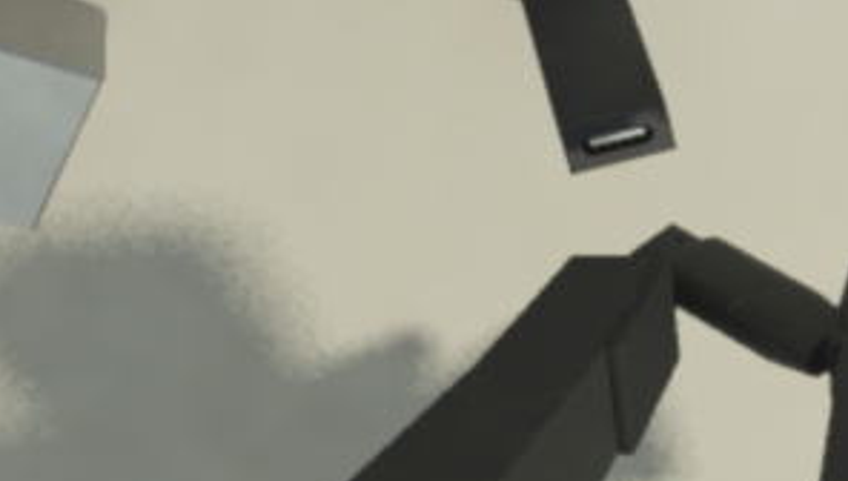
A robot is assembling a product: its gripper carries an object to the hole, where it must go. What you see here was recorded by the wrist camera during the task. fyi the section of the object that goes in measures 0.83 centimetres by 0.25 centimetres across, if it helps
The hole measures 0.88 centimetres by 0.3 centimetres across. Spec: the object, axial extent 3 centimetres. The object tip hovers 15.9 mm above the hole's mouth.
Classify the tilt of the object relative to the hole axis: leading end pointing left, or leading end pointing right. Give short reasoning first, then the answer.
Leading end at (650, 245)
20 mm back along its center line: (769, 312)
If it were straight, that would be at (686, 356)
The difference has a component of 93.0 px right
At about 9.0 px/mm, that's 93.0 / 9.0 = 10.3 mm
Its tail end leans asin(10.3 / 20) = 31° that way, so its leading end points left
So: left
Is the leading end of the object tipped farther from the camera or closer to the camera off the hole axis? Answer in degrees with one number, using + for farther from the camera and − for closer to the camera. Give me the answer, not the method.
0
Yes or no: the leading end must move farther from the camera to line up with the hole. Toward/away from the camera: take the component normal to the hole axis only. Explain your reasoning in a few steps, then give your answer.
Leading end at (650, 245), hole at (618, 140)
Gap along the axis ≈ 15.9 mm
Pushed straight in, it lands at (625, 166)
Its miss has a component of 26.7 px farther from the camera
Scale that way ≈ 6.44 px/mm
Offset = 26.7 / 6.44 = 4.1 mm
So: no
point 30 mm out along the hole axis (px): (668, 296)
